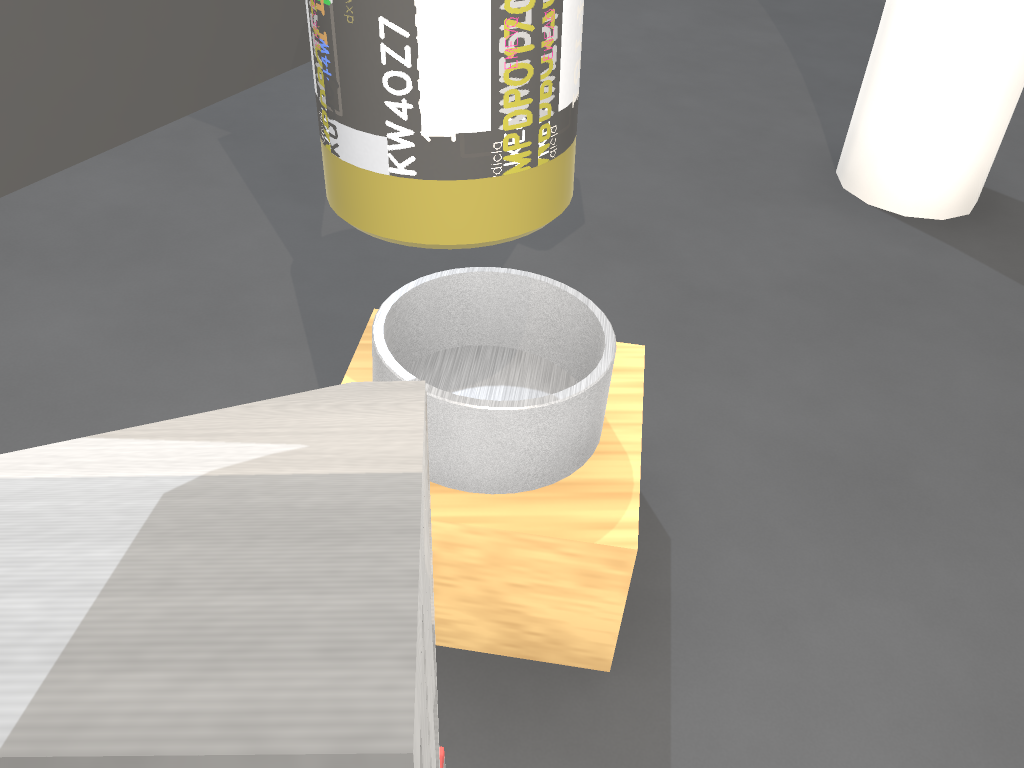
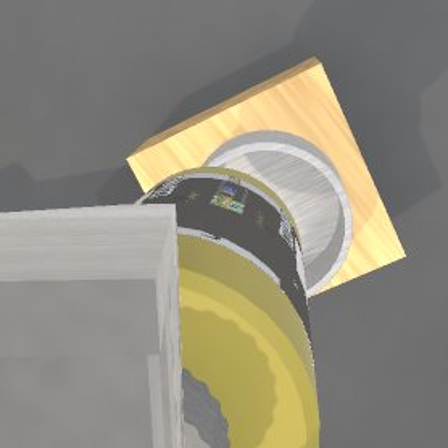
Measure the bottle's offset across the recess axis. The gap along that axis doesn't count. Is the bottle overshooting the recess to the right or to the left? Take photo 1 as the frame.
left
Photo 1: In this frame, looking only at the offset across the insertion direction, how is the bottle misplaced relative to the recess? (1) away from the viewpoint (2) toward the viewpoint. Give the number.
2
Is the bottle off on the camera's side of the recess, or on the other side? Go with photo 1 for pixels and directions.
the camera's side
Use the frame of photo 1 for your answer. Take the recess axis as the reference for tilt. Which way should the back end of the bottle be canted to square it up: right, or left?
It should be canted right.
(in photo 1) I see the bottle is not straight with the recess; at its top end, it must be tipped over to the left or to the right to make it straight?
It must be tipped to the right.
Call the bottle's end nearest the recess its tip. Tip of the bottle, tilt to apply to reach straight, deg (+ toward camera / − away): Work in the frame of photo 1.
-2°
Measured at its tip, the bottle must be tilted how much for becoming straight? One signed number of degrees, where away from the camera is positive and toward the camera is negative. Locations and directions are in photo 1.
+2°
